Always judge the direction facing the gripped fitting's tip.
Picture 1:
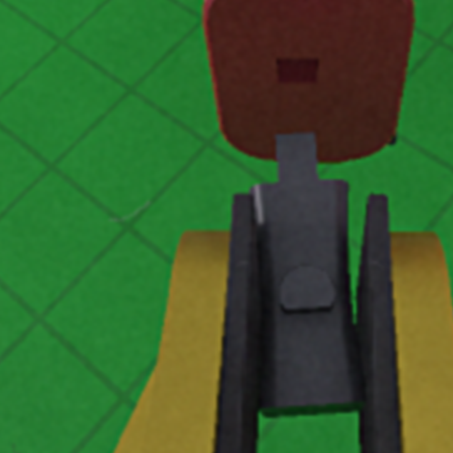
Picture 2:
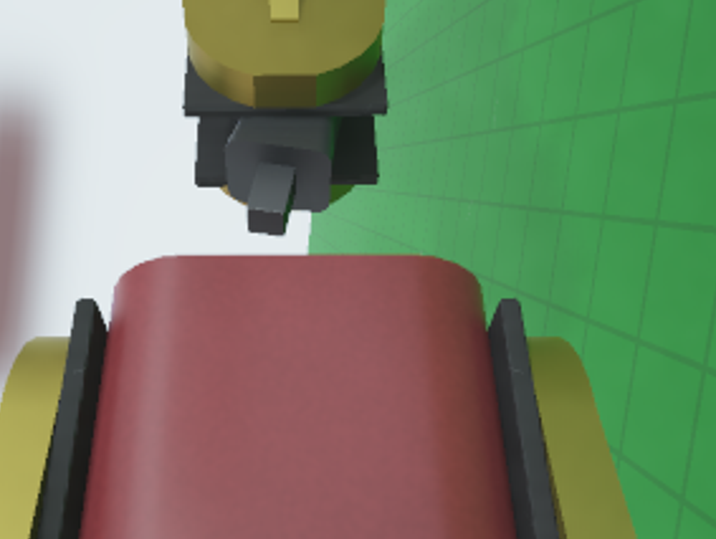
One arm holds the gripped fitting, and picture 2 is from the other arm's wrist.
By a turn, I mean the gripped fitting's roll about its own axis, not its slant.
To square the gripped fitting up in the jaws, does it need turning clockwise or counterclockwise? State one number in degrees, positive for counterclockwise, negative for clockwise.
0
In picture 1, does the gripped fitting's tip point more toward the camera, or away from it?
Away
